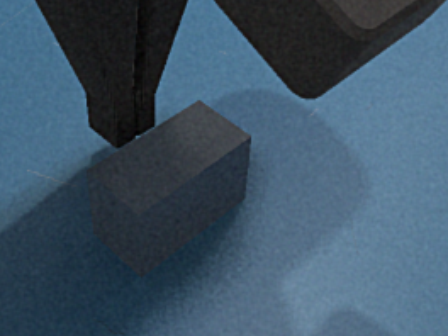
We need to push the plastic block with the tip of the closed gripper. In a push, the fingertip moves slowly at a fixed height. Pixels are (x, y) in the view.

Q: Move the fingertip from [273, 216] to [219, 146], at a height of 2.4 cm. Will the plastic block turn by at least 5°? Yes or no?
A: Yes
